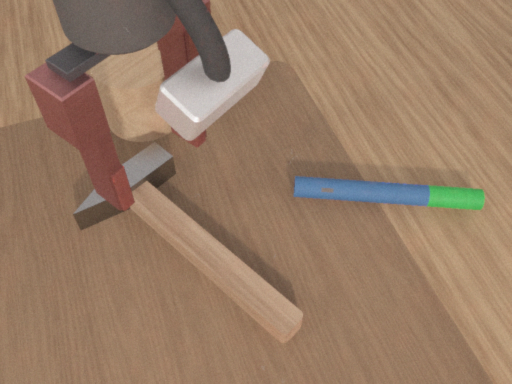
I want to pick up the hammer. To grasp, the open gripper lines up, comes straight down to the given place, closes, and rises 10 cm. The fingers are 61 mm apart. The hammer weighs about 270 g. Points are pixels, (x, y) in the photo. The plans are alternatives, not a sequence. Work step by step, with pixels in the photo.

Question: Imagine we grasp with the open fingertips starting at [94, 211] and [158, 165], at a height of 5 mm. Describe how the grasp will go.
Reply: Way in: a finger hits the hammer at [87, 198].
Answer: A finger hits the hammer on the way in.

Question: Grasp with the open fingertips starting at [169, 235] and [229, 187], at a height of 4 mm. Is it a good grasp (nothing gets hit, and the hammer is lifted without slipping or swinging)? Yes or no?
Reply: Way in: a finger hits the hammer at [154, 217].
Answer: No

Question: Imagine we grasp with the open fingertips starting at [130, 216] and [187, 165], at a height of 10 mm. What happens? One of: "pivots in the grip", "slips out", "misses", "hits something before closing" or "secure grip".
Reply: Way in: clear.
The fingers overlap it by 11 mm from their tips.
Width at the pads: 48 mm
Once gripped, the pads press on it about 5° from head-on.
Weight: about 270 g
Center of mass: [139, 189], 9 mm horizontally from the middle of where it's gripped
The pads can hold that.
Answer: secure grip

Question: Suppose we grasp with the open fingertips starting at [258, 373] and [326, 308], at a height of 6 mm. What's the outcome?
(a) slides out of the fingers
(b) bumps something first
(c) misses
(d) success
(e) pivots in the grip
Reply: Way in: clear.
The fingers overlap it by 10 mm from their tips.
Width at the pads: 18 mm
Once gripped, the pads press on it head-on.
Weight: about 270 g
Center of mass: [139, 189], 153 mm horizontally from the middle of where it's gripped
That's more twist than the pads can resist.
Answer: e

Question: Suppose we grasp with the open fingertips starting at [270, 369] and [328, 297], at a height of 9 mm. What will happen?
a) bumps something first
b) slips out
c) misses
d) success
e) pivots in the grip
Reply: Way in: clear.
The fingers overlap it by 7 mm from their tips.
Width at the pads: 19 mm
Once gripped, the pads press on it head-on.
Weight: about 270 g
Center of mass: [139, 189], 153 mm horizontally from the middle of where it's gripped
That's more twist than the pads can resist.
Answer: e

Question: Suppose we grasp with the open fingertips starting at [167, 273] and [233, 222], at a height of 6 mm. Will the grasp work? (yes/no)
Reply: Way in: clear.
The fingers overlap it by 10 mm from their tips.
Width at the pads: 21 mm
Once gripped, the pads press on it head-on.
Weight: about 270 g
Center of mass: [139, 189], 67 mm horizontally from the middle of where it's gripped
The pads can hold that.
Answer: yes

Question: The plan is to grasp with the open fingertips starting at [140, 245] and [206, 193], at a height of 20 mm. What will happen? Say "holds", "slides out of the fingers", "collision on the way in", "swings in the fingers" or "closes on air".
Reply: Way in: clear.
Between the pads: nothing. They close 4 mm short of it.
Answer: closes on air
